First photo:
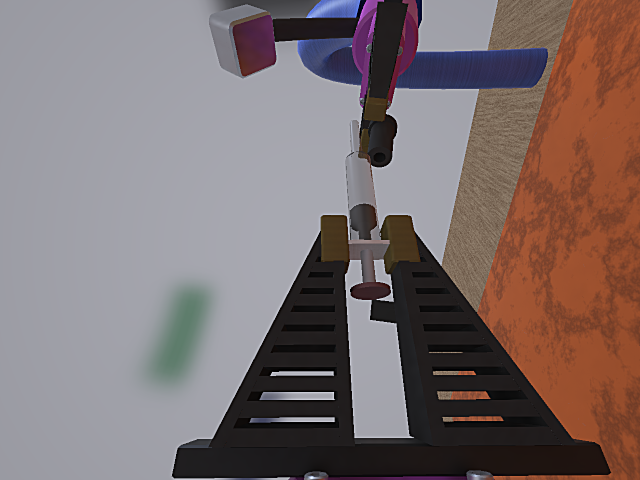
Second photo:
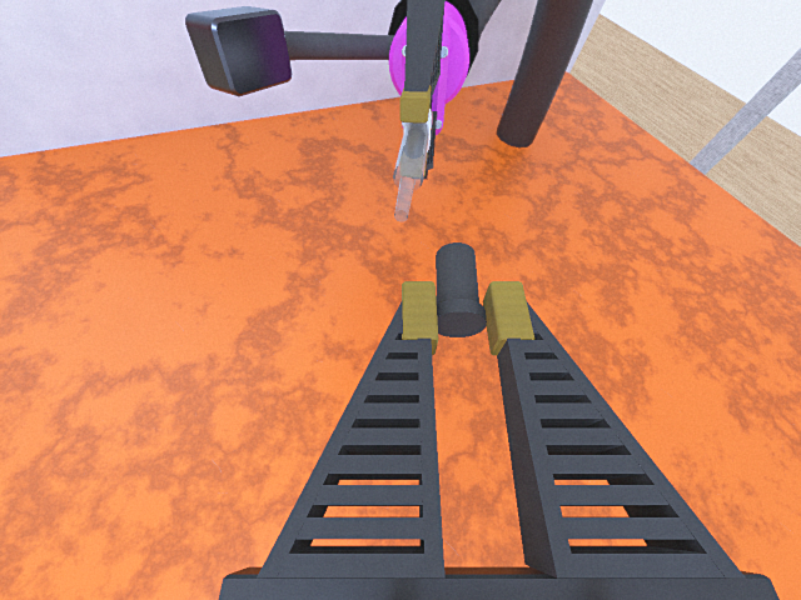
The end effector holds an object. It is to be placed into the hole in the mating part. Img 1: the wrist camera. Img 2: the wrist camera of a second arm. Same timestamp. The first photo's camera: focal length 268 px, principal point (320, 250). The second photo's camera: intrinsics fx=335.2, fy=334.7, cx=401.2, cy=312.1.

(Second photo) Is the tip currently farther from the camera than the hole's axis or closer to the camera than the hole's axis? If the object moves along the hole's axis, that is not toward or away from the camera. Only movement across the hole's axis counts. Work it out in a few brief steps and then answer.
The second photo: tip at (401, 216), hole at (455, 255)
The first photo: tip at (354, 123), hole at (379, 157)
Let g be the gap along the axis, d the offset away from the second photo's camera, and s the offset to the right in the second photo
s ≈ -17.1 mm
In the second photo it looks 13.0 mm out along the axis: 0.76 g - 0.64 d - 0.06 s = 13.0
In the first photo it looks -13.4 mm across the axis (right is positive): 0.99 d - 0.16 s = -13.4
Solving: g = 2.0 mm, d = -16.3 mm
Answer: Closer

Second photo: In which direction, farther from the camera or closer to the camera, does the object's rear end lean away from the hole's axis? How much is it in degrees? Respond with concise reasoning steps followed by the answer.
Tip at (401, 216)
50 mm back along its center line: (414, 147)
If it were straight, that would be at (406, 121)
The difference has a component of 24.6 px farther from the camera
At about 2.5 px/mm, that's 24.6 / 2.5 = 9.8 mm
Its rear end leans asin(9.8 / 50) = 11° that way, so its tip points closer to the camera
Answer: Farther, 11°

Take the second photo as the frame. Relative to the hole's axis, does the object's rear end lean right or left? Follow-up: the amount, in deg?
Right, 3°

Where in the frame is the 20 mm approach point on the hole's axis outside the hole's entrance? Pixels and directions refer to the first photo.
(376, 184)

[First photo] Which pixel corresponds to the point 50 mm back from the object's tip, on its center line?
(362, 210)

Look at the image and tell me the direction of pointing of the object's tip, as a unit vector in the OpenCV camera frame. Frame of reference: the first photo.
[0.00, -0.88, 0.48]

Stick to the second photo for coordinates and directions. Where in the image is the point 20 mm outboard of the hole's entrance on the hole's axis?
(453, 213)

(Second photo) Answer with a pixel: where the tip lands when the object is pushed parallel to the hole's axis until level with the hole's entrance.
(400, 220)

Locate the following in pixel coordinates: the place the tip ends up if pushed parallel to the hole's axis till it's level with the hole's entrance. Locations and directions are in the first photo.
(354, 121)

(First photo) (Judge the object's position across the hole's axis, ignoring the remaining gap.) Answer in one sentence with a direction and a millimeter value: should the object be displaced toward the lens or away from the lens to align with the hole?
It should be displaced 18.3 mm away from the lens.

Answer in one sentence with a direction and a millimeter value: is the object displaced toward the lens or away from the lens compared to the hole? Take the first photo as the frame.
It is displaced 18.3 mm toward the lens.
